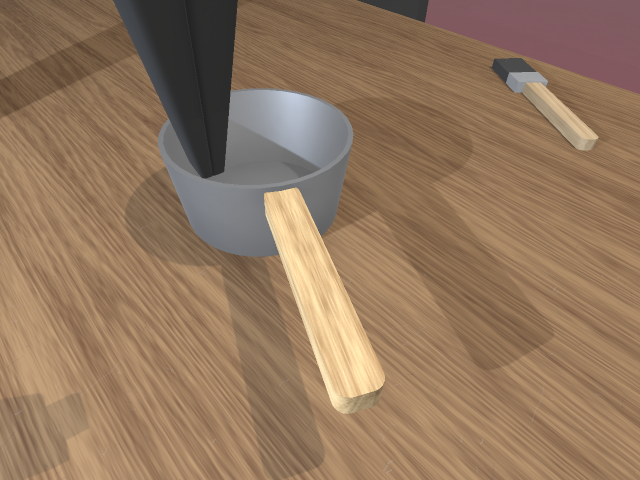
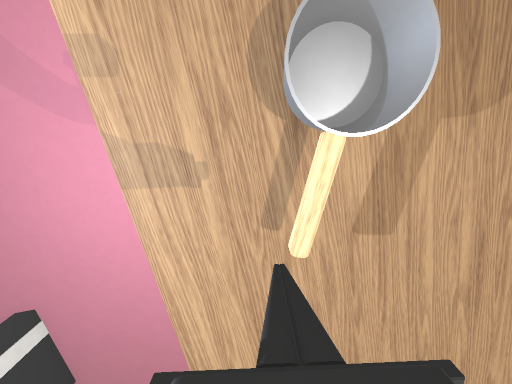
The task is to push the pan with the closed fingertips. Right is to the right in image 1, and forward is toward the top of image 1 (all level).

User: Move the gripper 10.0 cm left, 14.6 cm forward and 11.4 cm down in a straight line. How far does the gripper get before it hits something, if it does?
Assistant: All the way
